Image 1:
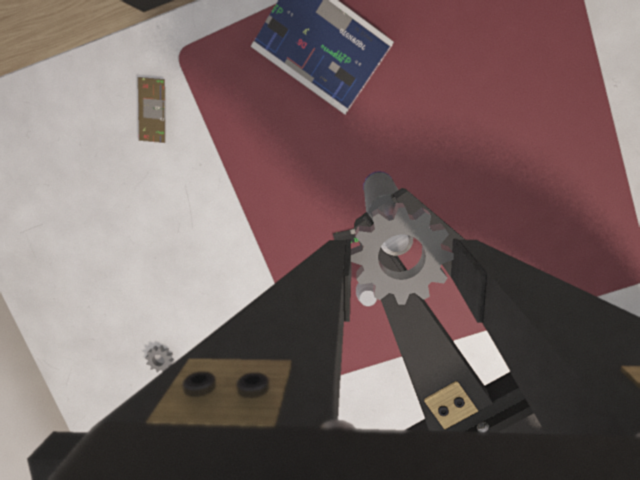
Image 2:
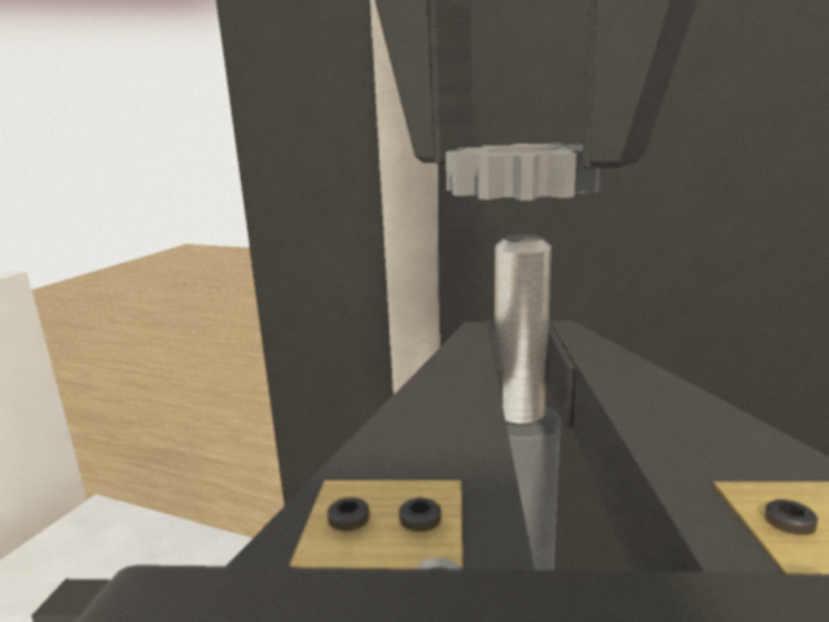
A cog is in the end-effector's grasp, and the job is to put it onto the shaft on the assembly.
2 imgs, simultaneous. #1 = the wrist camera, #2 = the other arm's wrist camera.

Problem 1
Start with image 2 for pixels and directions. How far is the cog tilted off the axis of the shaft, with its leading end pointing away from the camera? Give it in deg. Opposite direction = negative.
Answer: 0
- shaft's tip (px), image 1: (396, 240)
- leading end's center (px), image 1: (399, 250)
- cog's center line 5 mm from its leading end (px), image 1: (400, 254)
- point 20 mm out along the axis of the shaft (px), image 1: (401, 256)
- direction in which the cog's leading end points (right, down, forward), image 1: [0.07, -0.26, 0.96]
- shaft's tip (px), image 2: (523, 238)
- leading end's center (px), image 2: (523, 188)
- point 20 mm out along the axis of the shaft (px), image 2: (524, 147)
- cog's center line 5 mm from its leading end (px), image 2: (523, 164)
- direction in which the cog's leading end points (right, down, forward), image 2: [0.04, 0.94, 0.33]
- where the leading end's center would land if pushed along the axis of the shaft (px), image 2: (522, 238)
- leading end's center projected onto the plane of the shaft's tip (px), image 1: (396, 241)
